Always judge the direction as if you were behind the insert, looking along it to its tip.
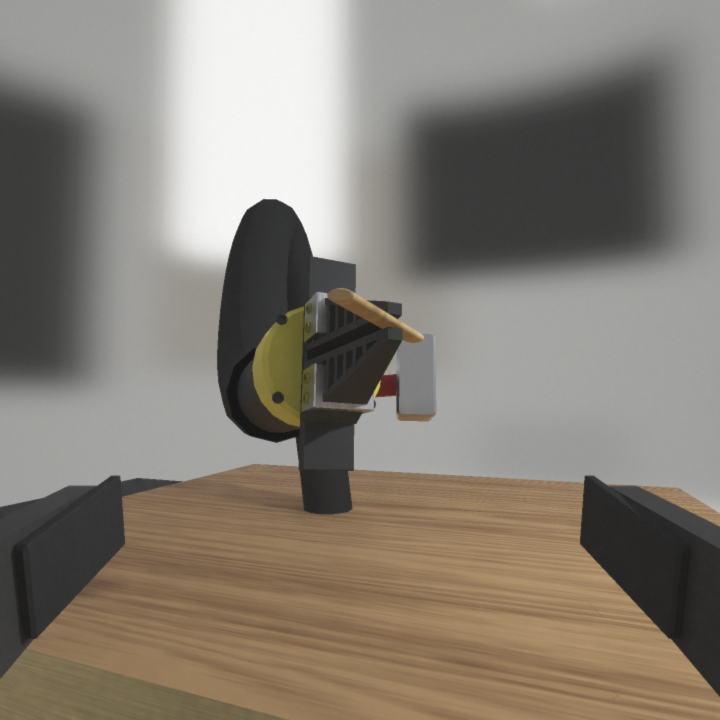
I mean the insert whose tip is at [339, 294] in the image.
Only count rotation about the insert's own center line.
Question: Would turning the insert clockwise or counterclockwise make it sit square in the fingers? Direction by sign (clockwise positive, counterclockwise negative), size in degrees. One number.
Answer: 13
